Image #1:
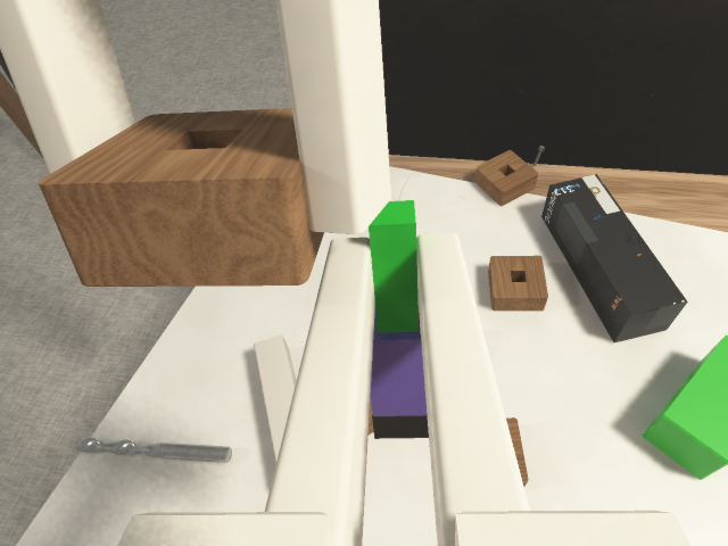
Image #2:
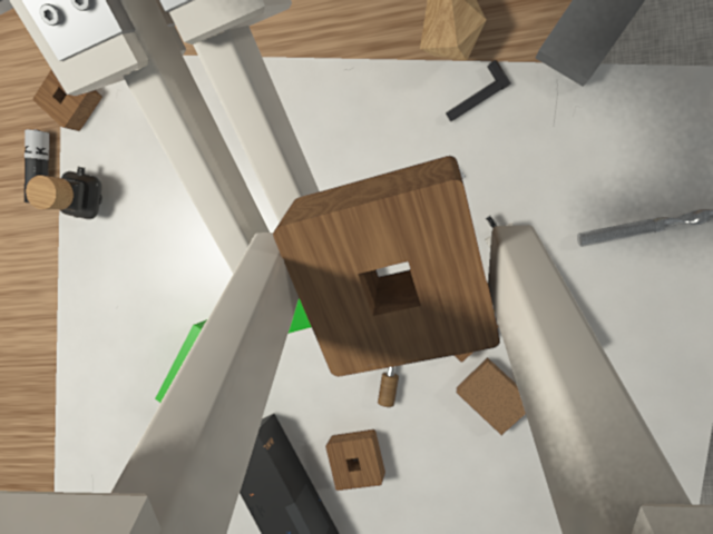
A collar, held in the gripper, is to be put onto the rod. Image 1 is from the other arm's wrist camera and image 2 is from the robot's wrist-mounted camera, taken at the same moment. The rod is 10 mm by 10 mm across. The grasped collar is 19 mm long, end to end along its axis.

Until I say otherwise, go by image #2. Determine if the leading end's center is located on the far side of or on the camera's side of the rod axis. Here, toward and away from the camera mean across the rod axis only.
Camera's side

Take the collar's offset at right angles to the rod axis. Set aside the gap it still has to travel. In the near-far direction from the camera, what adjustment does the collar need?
Move it farther from the camera.

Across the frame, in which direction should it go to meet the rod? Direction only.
left

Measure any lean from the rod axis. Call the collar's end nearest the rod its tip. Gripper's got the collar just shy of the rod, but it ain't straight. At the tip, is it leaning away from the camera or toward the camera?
Toward

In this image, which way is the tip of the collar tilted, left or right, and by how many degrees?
Left, 2 degrees

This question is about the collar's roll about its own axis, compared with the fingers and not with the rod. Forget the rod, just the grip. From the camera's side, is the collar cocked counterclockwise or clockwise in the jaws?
counterclockwise

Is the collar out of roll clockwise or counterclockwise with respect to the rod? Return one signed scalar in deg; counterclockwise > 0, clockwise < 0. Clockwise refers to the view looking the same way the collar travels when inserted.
-3

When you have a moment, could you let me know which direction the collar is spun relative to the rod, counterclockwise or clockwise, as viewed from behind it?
Clockwise
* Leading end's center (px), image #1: (227, 231)
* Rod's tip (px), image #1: (391, 212)
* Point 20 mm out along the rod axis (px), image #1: (386, 122)
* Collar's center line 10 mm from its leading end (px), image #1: (216, 184)
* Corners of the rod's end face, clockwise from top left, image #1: (369, 202), (414, 200), (416, 223), (368, 225)
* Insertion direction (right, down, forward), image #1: [0.08, 0.80, 0.59]
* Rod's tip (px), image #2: (294, 315)
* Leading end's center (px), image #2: (393, 252)
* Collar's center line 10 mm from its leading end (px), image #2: (391, 271)
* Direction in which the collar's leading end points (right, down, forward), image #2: [0.11, -0.45, 0.88]
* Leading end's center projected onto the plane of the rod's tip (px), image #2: (394, 247)
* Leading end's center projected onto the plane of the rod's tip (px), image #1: (231, 247)

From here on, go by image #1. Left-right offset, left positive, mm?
34.5 mm

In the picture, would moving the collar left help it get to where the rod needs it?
No
